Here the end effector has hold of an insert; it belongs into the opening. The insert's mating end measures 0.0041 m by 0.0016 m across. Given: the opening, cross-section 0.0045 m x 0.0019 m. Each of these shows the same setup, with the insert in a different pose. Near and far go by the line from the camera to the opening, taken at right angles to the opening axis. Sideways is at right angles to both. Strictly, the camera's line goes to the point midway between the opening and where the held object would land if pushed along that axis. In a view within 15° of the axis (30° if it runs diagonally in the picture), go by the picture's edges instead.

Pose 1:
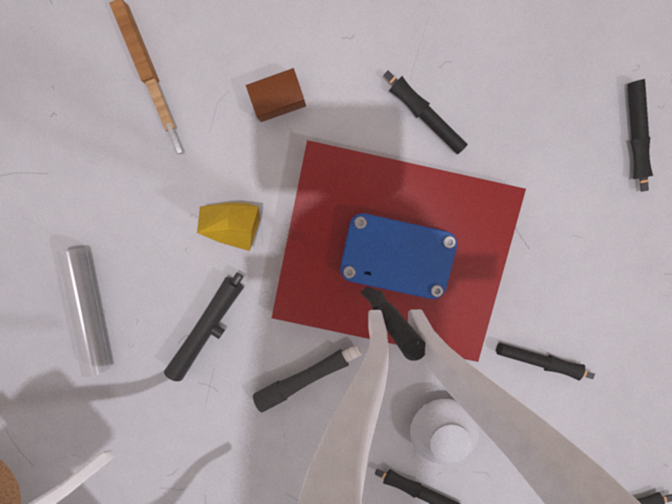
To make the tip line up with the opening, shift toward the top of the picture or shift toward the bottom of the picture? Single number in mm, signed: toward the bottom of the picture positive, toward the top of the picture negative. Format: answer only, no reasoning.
-3.6
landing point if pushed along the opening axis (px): (364, 279)

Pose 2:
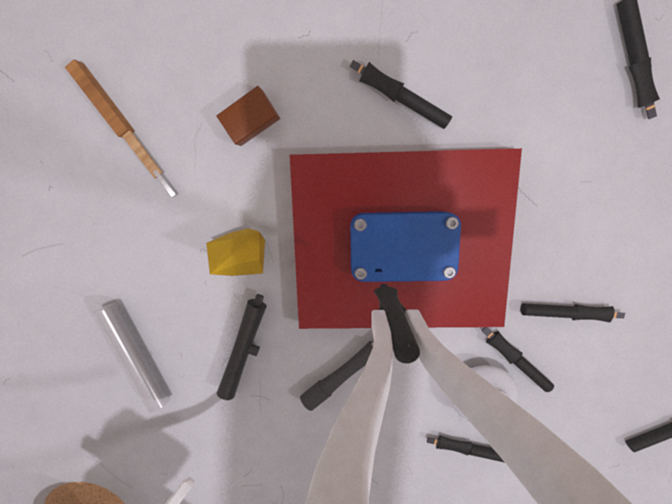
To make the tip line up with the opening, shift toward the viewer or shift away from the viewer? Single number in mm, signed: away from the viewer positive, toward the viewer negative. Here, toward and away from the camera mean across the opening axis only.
0.0
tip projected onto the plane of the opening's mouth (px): (378, 270)

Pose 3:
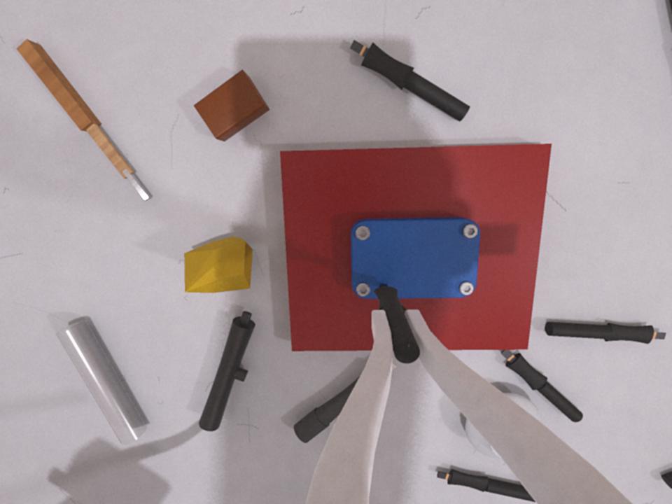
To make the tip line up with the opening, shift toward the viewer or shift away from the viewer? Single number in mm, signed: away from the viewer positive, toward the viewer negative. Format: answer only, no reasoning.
+0.1
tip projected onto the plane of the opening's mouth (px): (383, 285)

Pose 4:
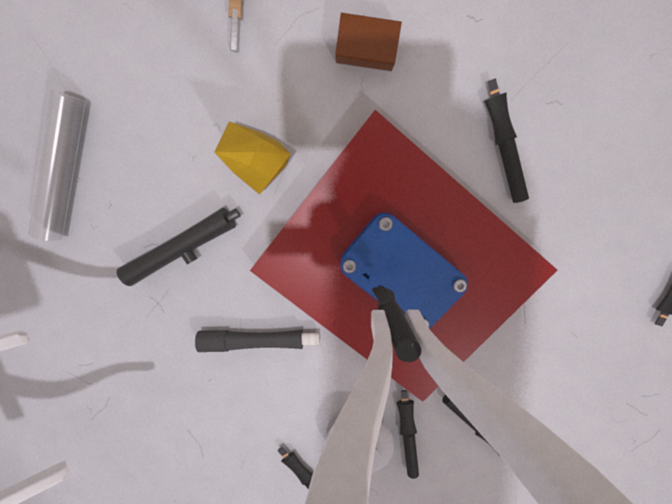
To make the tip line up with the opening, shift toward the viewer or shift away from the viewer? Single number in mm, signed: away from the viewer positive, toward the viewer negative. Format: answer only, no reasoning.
-4.6
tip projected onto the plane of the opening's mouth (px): (379, 281)

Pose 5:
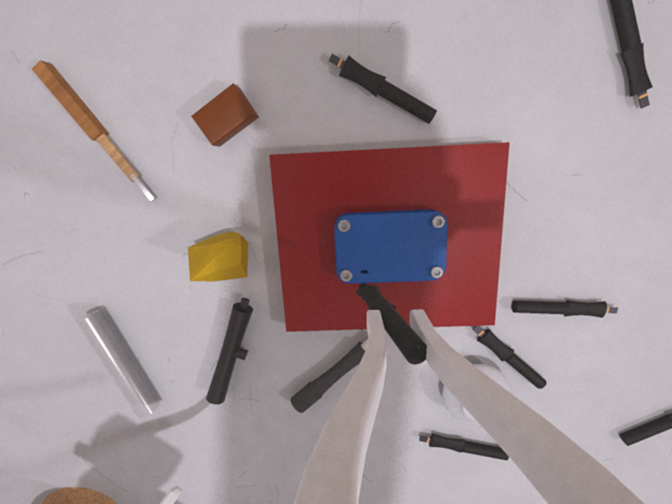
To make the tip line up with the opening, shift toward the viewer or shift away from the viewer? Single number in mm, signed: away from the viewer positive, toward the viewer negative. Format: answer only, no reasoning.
+1.3
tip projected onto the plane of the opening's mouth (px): (360, 270)
